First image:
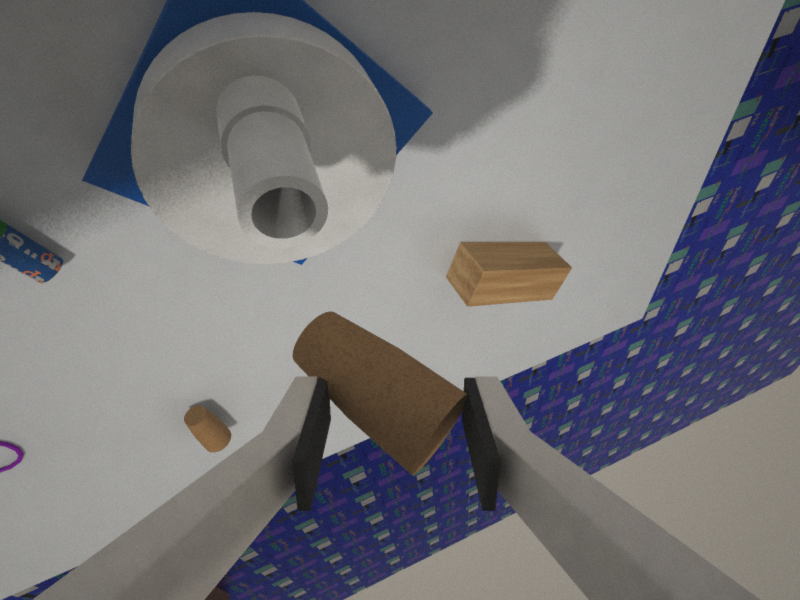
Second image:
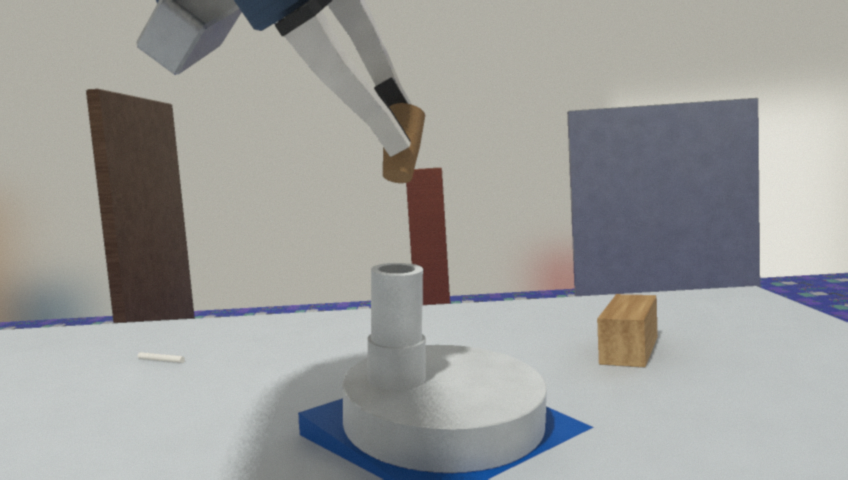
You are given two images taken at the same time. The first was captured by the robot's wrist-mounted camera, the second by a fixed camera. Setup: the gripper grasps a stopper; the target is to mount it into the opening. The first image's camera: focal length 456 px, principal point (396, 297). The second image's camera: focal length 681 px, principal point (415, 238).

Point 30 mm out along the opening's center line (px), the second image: (396, 212)
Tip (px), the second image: (397, 176)
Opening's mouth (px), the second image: (396, 268)
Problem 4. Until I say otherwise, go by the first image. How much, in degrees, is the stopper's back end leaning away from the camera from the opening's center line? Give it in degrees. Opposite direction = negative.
4
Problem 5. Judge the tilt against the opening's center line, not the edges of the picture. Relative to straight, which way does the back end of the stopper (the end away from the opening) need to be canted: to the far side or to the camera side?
Camera side
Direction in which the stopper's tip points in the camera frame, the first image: [-0.77, -0.52, 0.37]
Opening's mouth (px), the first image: (284, 214)
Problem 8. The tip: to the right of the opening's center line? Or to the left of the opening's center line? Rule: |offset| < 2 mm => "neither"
neither
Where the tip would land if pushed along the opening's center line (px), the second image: (396, 268)
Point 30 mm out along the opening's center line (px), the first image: (302, 283)
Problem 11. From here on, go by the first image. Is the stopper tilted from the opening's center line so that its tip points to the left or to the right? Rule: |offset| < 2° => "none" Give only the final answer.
Left
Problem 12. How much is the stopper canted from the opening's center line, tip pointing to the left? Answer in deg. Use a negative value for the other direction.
33
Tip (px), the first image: (316, 338)
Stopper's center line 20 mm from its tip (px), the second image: (402, 142)
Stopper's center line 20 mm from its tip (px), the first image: (379, 386)
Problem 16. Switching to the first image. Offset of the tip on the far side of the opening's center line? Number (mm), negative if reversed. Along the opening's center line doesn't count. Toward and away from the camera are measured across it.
0.0
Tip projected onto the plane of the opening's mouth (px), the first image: (284, 214)
